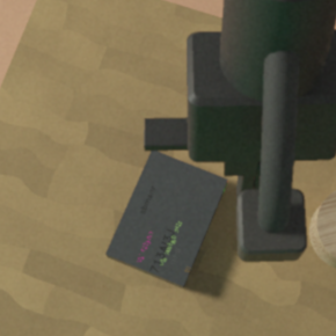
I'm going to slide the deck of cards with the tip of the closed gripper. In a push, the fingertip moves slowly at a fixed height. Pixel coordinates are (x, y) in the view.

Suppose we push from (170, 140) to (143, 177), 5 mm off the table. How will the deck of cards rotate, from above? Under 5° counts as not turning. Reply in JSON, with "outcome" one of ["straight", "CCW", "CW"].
{"outcome": "CCW"}

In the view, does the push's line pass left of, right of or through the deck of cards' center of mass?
Left of it

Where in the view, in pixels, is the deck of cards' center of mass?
(167, 218)

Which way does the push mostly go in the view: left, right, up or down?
down
